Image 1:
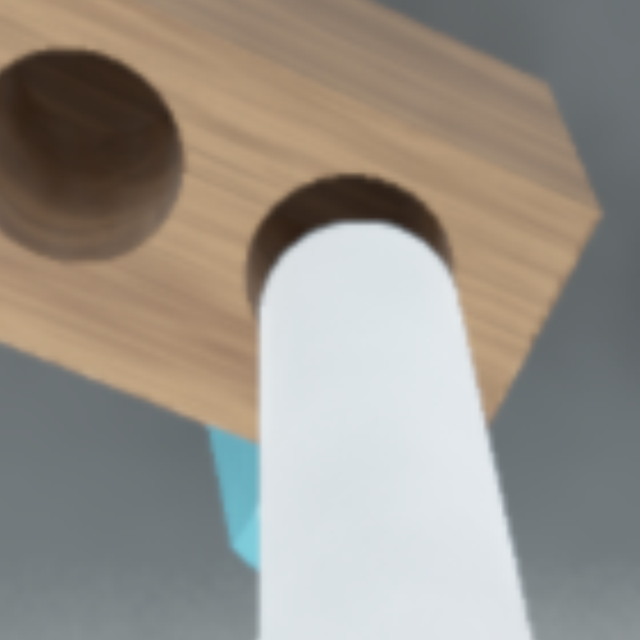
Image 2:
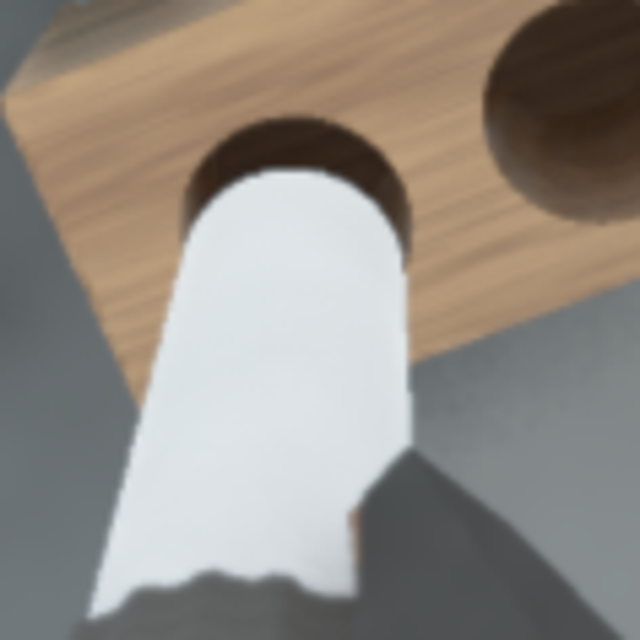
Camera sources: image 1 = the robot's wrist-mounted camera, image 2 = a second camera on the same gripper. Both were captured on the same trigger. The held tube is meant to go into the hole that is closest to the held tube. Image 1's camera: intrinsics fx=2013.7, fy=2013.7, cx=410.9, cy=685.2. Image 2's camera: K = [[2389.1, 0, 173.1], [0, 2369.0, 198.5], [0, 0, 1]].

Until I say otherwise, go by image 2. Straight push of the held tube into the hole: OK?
Yes. It's lined up and straight, so guide it straight in.
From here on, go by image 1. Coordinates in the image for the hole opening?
x=350, y=277
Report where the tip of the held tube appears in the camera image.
x=359, y=315
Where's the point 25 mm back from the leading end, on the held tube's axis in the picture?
x=368, y=395
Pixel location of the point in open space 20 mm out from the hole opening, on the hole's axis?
x=355, y=334
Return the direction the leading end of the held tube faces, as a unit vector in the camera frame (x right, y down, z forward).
[-0.06, -0.53, 0.84]
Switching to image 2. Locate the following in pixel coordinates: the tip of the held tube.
x=292, y=274
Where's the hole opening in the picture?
x=295, y=228
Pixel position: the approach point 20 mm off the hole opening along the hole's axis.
x=290, y=277
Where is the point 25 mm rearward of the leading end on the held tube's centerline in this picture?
x=285, y=344
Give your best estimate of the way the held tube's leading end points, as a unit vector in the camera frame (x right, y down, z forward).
[0.08, -0.27, 0.96]
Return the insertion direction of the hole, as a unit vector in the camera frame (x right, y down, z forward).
[0.08, -0.27, 0.96]
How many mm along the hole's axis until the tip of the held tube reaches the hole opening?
15.4 mm
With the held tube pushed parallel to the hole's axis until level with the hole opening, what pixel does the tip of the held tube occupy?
x=296, y=236
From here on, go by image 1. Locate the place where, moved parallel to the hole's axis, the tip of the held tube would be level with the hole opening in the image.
x=355, y=272
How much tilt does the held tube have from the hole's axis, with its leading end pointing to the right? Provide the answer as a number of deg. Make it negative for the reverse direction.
0.0
